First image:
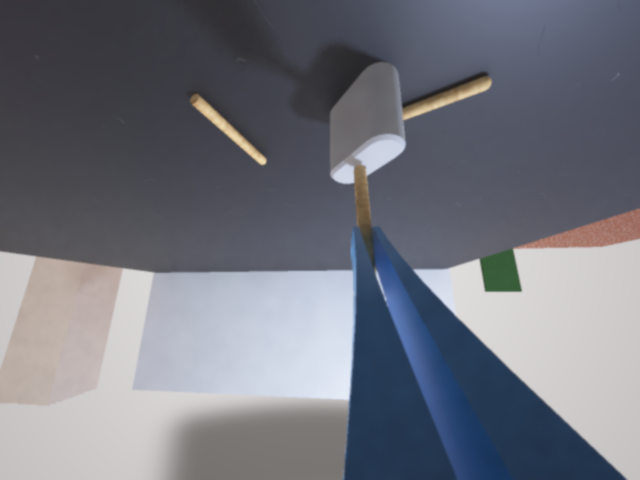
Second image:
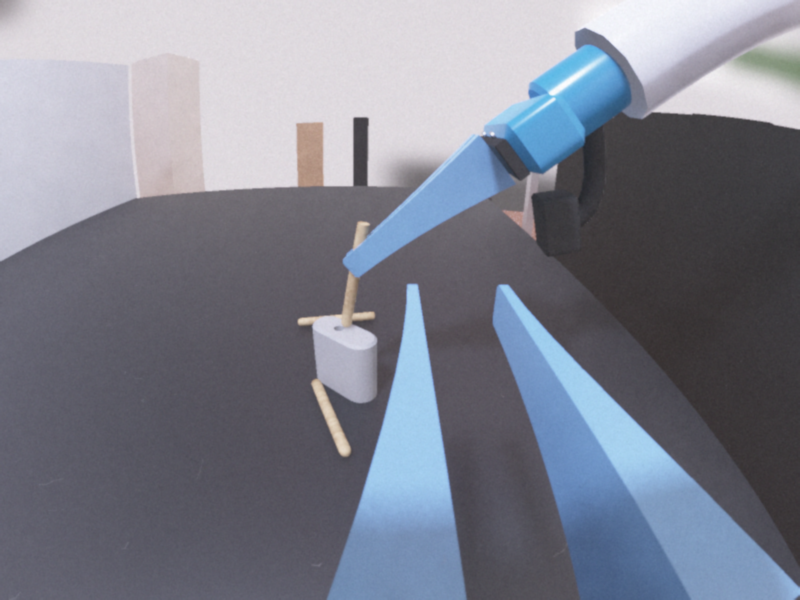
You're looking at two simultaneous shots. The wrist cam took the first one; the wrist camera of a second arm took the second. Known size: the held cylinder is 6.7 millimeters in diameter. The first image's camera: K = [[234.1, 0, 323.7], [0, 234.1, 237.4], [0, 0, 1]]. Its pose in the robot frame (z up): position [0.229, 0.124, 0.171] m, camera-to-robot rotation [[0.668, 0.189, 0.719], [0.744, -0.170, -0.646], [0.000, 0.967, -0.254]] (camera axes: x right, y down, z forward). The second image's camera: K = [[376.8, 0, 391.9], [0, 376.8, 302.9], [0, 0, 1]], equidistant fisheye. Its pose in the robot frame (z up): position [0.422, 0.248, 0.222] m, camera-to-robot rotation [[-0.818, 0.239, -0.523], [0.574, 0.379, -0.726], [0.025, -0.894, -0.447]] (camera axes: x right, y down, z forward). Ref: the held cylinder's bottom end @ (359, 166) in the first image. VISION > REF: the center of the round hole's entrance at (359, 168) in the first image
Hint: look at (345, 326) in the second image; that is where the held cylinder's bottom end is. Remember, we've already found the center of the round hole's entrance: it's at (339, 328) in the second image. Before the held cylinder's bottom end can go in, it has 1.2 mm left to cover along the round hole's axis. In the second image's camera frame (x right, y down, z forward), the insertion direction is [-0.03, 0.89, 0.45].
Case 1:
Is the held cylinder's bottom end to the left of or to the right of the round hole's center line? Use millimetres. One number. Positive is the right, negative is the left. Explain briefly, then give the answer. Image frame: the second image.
Tip at (345, 326), round hole at (339, 328)
Gap along the axis ≈ 1.2 mm
Pushed straight in, it lands at (345, 328)
Its miss has a component of 6.5 px to the right
Scale that way ≈ 1.56 px/mm
Offset = 6.5 / 1.56 = 4.2 mm
So: 4.2
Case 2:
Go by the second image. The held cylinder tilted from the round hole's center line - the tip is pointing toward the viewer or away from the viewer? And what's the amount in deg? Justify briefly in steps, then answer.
If it were straight, the held cylinder would be seen about 60° from end-on
It's seen about 58° from end-on
Its back end leans 60 - 58 = 2° toward the viewer, so its tip points away from the viewer
So: 2 degrees away
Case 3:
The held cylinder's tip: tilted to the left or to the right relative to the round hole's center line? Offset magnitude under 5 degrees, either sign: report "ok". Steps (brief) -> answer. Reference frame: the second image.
Tip at (345, 326)
50 mm back along its center line: (358, 253)
If it were straight, that would be at (343, 251)
The difference has a component of 14.7 px to the right
At about 1.73 px/mm, that's 14.7 / 1.73 = 8.5 mm
Its back end leans asin(8.5 / 50) = 10° that way, so its tip points to the left
So: left
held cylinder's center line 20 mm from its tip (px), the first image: (362, 197)
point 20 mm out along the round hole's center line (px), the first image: (361, 201)
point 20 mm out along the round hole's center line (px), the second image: (337, 299)
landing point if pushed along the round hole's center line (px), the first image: (359, 164)
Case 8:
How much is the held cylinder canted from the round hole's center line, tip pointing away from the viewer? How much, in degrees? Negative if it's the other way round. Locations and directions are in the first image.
10
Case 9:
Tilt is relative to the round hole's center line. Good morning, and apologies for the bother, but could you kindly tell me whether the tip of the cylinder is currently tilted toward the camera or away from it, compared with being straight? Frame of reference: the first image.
Away
